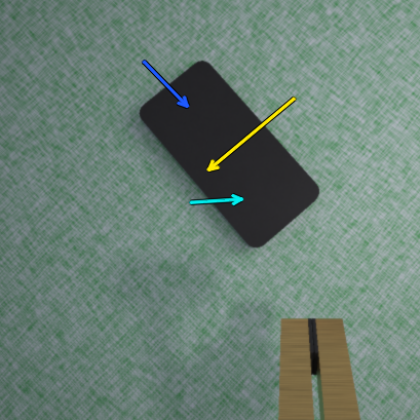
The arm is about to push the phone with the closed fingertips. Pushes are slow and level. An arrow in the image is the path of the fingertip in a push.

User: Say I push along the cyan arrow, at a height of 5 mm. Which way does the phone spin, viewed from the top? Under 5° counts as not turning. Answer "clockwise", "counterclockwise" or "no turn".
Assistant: counterclockwise

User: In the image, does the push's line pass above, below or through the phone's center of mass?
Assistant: Below it

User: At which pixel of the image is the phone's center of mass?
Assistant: (229, 153)

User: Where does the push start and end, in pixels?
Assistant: From (191, 202) to (241, 199)
